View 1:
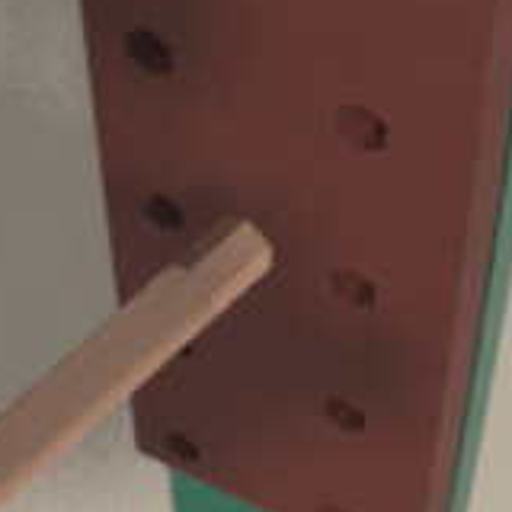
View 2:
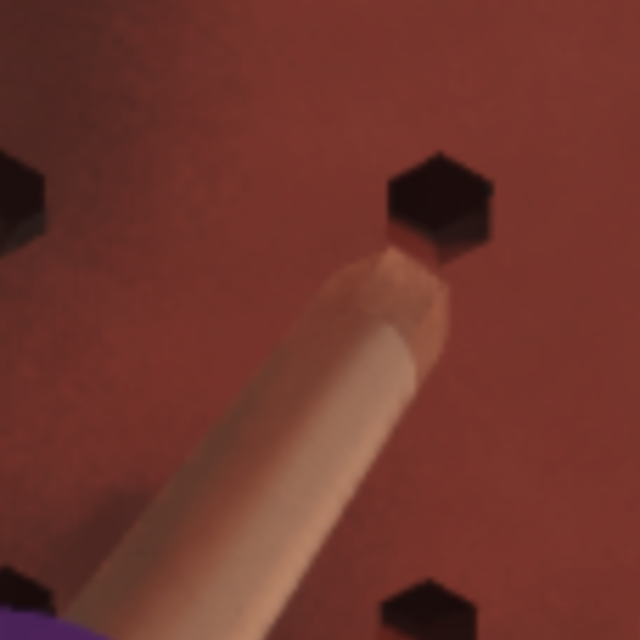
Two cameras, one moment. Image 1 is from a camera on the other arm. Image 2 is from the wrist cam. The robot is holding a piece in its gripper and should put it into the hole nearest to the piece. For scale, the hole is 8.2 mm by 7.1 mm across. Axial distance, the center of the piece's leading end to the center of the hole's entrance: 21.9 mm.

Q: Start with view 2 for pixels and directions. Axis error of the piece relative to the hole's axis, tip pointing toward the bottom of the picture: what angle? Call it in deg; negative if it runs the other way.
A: -5
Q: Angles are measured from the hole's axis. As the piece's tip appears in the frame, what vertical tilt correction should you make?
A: Tip tilted down
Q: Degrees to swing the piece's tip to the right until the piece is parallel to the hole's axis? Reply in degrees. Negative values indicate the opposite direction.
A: -15
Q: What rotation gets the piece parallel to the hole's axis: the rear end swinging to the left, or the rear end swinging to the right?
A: right
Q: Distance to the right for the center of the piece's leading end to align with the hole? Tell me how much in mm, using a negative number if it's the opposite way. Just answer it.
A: 3
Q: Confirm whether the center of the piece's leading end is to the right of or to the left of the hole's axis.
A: left
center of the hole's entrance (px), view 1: [360, 128]
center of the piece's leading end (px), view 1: [251, 238]
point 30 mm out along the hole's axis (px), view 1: [243, 297]
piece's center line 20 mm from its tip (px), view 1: [128, 348]
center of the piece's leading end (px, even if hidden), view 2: [391, 305]
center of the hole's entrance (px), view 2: [439, 210]
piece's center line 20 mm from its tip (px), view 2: [293, 445]
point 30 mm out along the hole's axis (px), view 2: [452, 350]
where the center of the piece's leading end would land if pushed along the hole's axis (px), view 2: [389, 210]
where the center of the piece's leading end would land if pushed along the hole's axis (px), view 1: [335, 119]
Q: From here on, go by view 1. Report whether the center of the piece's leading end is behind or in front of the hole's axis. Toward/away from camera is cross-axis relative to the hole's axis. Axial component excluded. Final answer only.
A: behind
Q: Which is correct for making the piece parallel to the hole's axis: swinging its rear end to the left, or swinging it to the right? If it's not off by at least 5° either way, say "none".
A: right
